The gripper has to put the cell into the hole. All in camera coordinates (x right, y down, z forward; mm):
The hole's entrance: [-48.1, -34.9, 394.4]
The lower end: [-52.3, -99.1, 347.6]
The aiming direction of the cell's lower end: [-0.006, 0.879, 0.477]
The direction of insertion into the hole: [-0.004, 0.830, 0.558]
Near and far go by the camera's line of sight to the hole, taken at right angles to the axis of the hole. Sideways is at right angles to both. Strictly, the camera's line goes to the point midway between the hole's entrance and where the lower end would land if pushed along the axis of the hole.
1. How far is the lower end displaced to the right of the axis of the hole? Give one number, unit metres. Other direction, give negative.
-0.0049
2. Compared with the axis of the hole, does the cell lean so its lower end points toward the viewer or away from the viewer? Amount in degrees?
5.4° toward
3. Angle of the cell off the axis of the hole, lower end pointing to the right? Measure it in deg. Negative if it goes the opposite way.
-0.9
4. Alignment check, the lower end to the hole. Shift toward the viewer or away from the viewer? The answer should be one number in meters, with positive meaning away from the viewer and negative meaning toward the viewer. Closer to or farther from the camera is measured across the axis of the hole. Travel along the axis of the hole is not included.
0.0023
